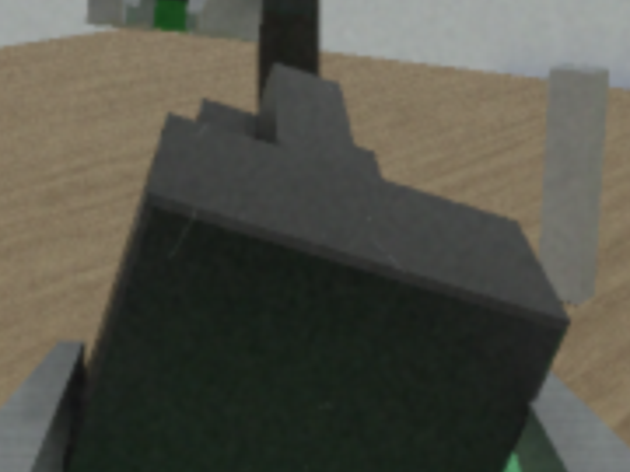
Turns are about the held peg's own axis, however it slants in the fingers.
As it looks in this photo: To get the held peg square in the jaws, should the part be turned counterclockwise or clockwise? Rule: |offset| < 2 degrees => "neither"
counterclockwise
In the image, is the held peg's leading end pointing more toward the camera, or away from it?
away
